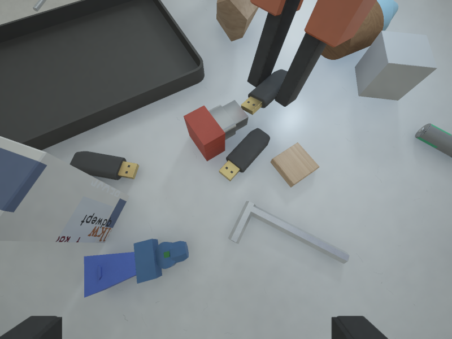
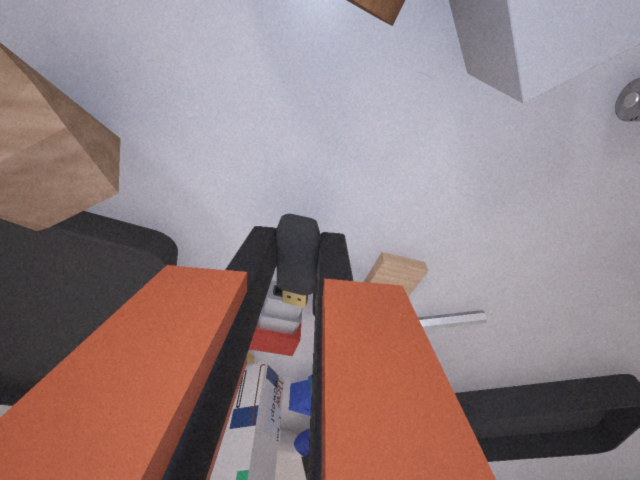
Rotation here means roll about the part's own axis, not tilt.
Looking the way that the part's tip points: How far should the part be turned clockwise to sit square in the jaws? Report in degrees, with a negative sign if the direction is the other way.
-12

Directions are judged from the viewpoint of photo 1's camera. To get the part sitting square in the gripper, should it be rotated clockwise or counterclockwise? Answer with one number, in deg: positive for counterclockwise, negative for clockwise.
-12

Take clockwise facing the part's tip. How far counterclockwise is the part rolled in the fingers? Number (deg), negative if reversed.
12

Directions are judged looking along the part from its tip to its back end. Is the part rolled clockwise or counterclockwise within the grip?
Counterclockwise

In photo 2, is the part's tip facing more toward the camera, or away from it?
Away
